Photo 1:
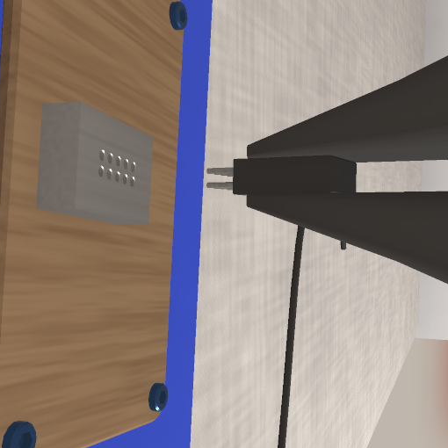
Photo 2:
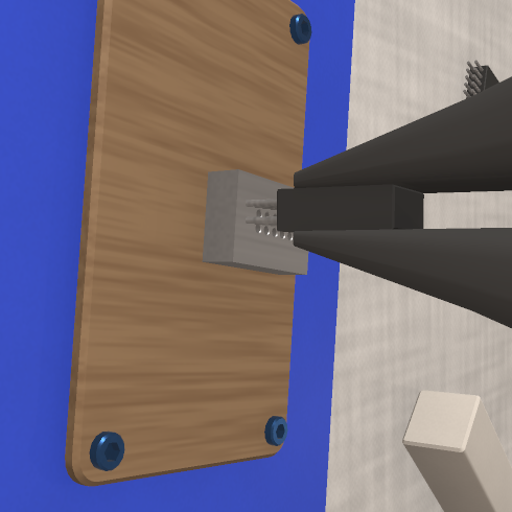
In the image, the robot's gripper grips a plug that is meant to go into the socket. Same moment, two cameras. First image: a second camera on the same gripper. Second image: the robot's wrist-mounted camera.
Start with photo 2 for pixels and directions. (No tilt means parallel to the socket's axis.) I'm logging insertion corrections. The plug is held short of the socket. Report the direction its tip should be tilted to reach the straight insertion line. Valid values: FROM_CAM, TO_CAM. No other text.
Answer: FROM_CAM
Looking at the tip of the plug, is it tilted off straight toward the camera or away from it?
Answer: Toward
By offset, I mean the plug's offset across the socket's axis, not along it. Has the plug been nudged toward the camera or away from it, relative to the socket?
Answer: Toward it
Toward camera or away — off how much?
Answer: 18.7 mm toward the camera.
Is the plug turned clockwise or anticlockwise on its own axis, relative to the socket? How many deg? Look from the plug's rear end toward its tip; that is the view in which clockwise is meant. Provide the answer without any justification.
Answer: Anticlockwise, 5.7°
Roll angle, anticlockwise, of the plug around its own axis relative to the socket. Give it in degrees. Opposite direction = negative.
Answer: 5.7
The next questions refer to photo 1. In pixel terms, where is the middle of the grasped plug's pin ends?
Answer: (221, 179)
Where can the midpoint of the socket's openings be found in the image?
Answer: (118, 169)
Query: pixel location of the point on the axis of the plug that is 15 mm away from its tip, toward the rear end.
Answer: (296, 178)
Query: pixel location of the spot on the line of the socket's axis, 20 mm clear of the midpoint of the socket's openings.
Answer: (232, 167)
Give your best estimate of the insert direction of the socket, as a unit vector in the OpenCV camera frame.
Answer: [-0.94, -0.03, 0.34]
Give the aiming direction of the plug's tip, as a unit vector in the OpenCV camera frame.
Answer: [-0.89, -0.03, 0.46]
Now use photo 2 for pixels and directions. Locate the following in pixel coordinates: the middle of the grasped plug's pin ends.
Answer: (263, 213)
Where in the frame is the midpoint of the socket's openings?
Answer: (275, 225)
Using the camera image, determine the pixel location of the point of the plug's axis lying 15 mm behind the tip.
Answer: (352, 211)
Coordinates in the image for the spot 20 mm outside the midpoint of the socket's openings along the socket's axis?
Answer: (372, 222)
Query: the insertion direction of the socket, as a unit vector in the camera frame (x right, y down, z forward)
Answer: [-0.82, -0.03, 0.57]
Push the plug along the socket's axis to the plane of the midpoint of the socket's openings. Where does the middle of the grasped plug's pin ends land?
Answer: (209, 216)
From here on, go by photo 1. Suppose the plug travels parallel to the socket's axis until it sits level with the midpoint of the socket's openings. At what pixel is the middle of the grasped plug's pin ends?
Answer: (168, 180)
